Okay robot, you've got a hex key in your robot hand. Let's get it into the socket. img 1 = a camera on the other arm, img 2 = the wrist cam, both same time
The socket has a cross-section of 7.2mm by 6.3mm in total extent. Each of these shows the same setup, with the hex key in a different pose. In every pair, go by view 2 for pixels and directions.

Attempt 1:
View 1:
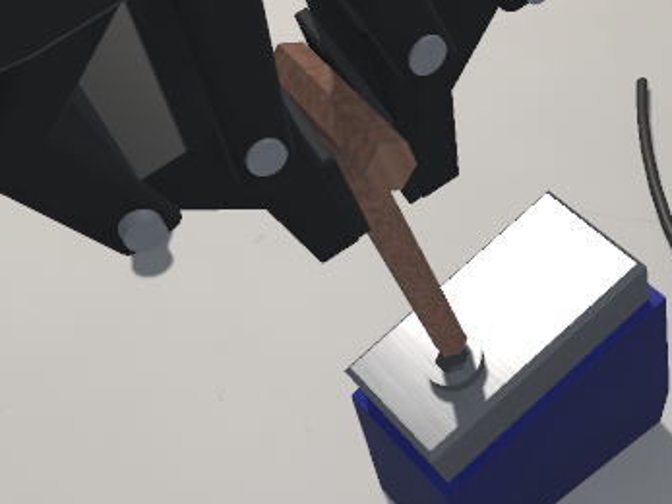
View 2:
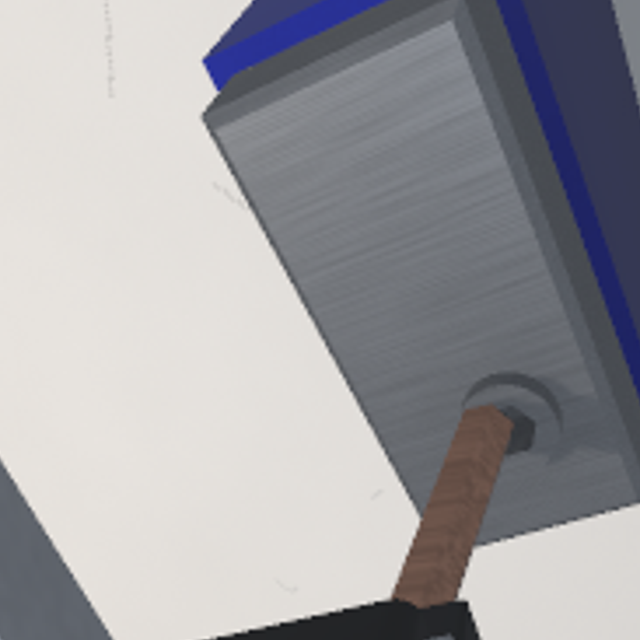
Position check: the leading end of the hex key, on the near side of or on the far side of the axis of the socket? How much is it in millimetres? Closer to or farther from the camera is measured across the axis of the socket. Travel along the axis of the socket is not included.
1 mm to the near side
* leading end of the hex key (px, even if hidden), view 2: [486, 427]
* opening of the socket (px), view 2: [508, 431]
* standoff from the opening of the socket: 1 mm

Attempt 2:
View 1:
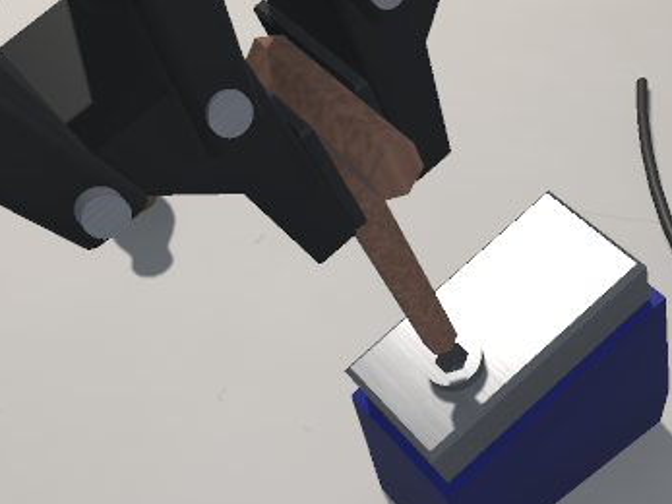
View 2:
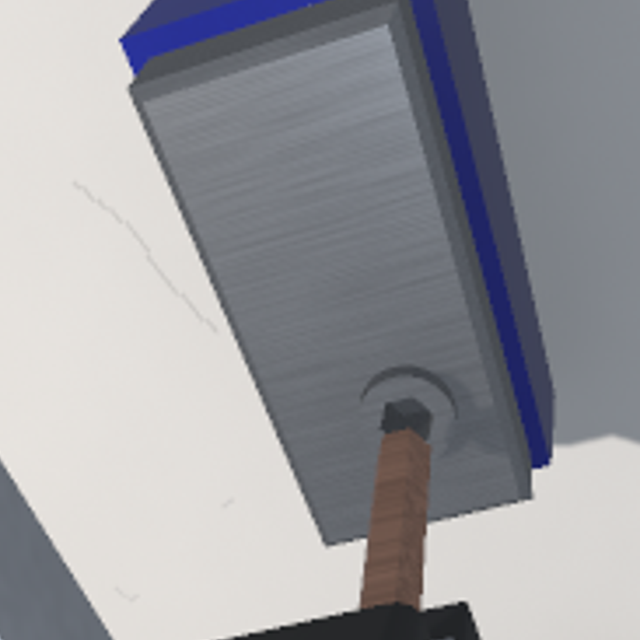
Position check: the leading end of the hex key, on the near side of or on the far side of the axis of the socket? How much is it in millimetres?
0 mm
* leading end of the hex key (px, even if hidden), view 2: [404, 451]
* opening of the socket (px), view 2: [407, 422]
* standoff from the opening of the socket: 7 mm

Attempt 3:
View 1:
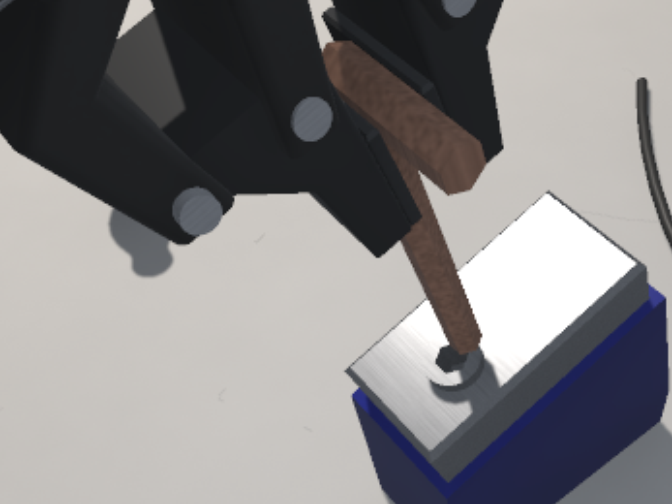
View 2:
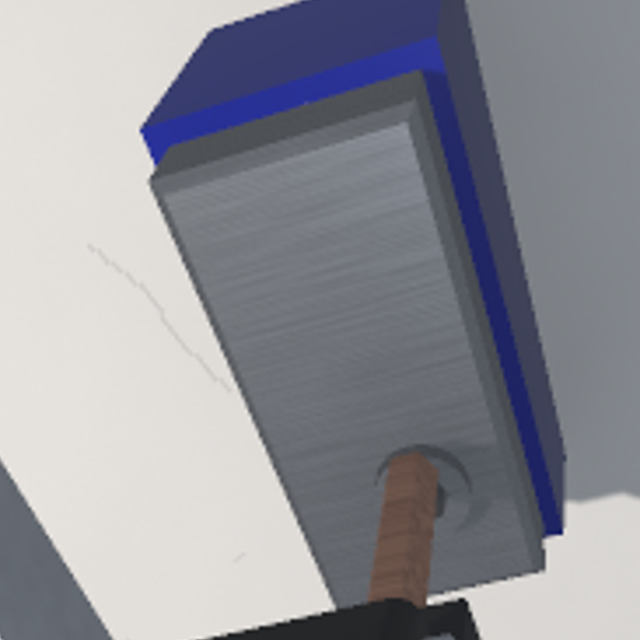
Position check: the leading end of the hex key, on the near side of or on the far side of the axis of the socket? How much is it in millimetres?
4 mm to the near side
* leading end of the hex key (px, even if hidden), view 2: [412, 475]
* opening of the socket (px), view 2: [422, 499]
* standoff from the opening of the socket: 1 mm
